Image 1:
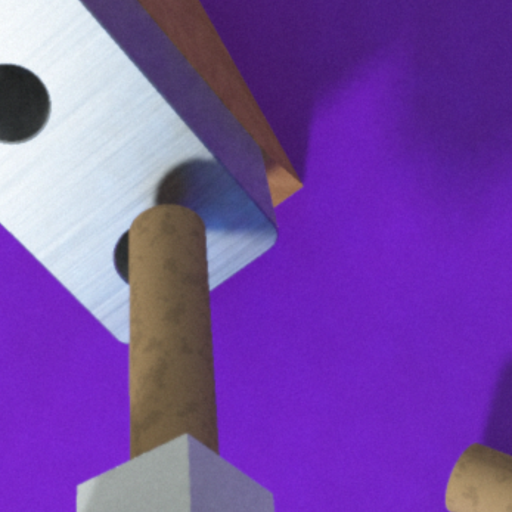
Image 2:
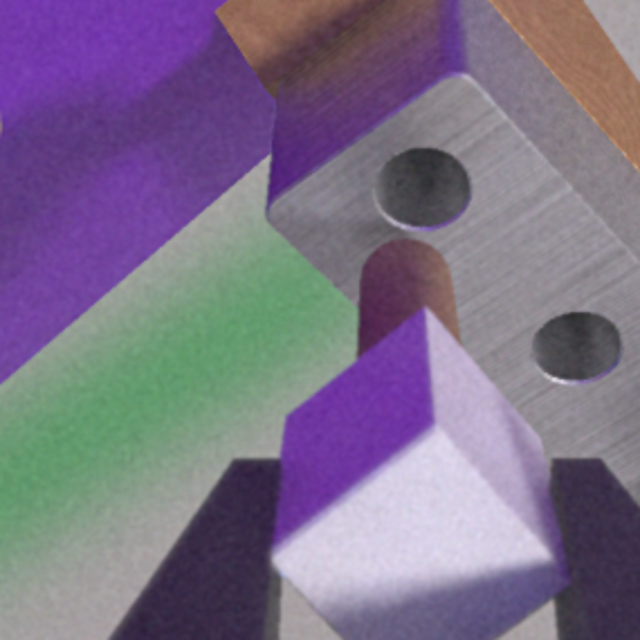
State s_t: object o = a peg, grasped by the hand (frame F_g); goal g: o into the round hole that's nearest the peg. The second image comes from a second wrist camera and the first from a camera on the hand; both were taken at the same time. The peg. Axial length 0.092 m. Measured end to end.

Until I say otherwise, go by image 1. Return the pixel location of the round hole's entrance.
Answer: (152, 257)

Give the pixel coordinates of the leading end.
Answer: (167, 232)

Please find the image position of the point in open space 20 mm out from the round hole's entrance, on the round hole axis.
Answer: (153, 308)

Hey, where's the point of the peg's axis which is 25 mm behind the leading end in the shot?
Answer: (170, 334)

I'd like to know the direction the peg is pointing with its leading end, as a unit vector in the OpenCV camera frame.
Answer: [-0.01, -0.78, 0.63]

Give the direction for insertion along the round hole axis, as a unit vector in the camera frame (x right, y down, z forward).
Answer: [0.00, -0.54, 0.84]

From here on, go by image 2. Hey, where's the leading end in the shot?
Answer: (405, 282)

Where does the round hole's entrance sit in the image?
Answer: (422, 190)

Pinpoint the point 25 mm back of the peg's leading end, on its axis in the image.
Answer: (408, 337)

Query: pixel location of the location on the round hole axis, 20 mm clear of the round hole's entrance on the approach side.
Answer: (426, 263)

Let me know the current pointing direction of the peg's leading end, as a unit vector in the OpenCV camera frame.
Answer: [0.01, -0.25, 0.97]

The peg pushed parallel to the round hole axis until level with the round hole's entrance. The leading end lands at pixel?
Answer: (404, 245)

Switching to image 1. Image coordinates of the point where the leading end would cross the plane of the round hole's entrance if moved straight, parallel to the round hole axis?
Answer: (166, 208)

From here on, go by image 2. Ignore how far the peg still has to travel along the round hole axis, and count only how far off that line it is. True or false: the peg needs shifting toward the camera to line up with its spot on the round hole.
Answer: True

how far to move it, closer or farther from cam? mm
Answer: closer, 10 mm

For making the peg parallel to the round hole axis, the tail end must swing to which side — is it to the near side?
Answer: no

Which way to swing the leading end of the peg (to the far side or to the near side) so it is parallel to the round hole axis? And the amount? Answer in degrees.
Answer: 18° to the near side
